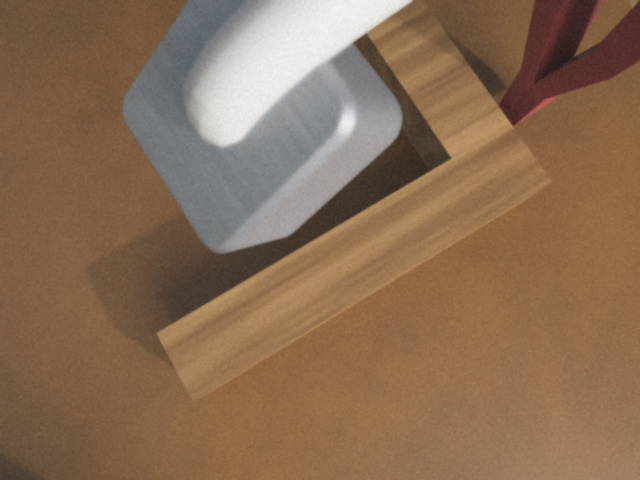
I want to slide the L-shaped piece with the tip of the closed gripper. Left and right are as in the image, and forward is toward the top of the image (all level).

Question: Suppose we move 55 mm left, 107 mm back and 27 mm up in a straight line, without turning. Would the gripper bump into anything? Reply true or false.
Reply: true
